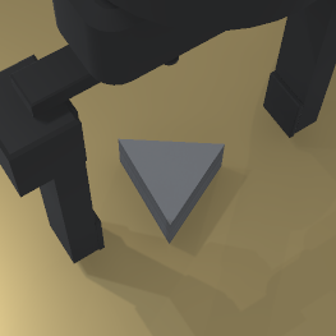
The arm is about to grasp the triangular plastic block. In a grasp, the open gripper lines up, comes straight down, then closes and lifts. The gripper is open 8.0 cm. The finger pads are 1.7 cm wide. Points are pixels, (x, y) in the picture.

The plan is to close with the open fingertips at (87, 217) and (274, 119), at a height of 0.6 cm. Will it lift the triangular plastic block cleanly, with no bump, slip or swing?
Yes.
